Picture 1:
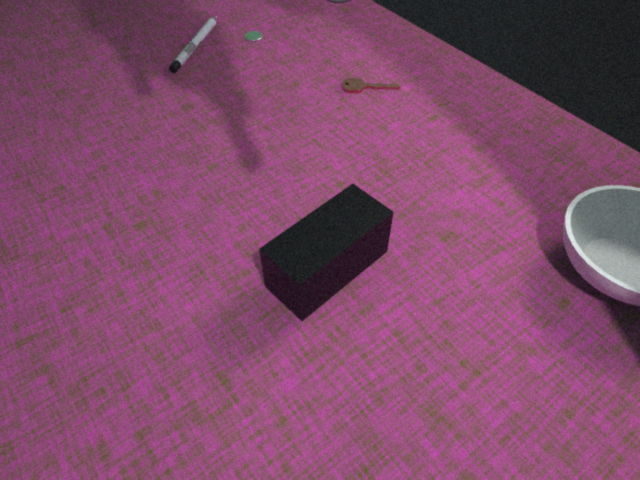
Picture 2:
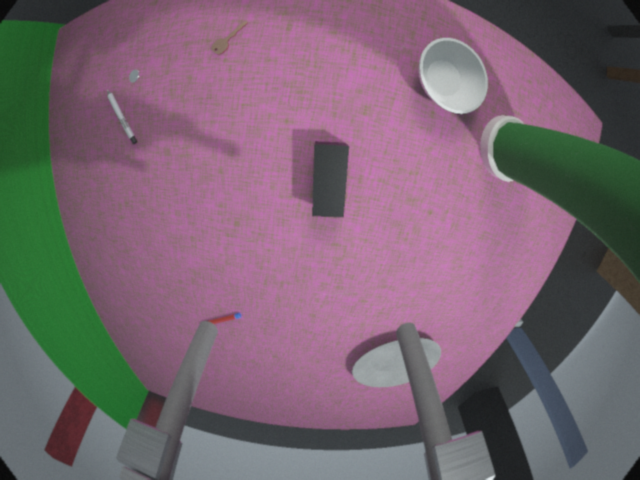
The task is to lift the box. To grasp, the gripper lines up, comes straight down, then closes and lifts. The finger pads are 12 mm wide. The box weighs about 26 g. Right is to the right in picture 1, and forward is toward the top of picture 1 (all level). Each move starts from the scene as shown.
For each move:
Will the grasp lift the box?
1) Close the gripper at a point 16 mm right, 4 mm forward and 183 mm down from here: Yes
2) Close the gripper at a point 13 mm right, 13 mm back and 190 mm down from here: Yes
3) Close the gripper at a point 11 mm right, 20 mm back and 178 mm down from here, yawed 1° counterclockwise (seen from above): No
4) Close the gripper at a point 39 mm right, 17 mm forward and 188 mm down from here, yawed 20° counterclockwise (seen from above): Yes
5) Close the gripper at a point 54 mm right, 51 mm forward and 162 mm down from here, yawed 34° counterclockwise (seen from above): No
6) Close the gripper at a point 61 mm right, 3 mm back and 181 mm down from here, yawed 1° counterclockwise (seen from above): Yes
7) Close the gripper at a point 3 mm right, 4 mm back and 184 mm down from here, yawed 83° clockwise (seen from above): No
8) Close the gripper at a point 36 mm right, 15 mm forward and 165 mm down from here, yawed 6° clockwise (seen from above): Yes
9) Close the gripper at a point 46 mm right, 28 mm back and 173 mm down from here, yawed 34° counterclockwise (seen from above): No
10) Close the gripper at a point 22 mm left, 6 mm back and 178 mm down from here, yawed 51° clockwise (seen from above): No
